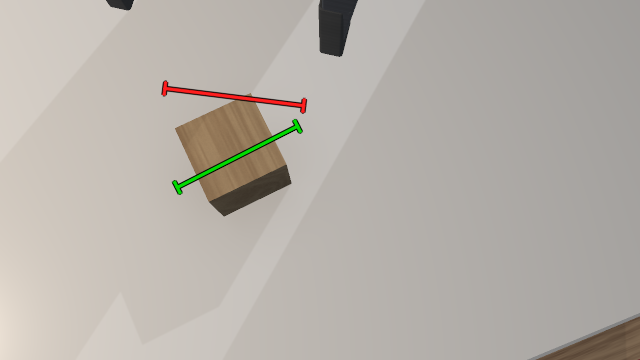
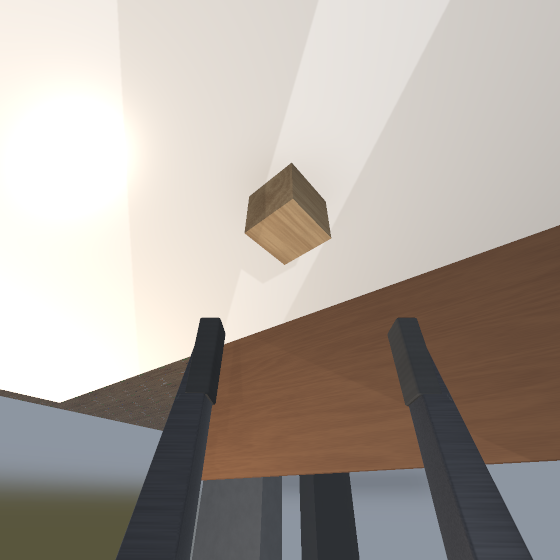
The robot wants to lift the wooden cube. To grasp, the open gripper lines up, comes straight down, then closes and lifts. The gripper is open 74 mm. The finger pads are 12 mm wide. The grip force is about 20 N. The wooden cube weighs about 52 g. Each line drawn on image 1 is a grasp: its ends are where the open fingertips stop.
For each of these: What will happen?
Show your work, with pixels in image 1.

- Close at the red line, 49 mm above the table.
Open fingertips: (164, 88) and (303, 105)
Way in: clear.
Between the pads: nothing. They close 4 mm short of it.
Answer: The fingers miss it, and close on air.
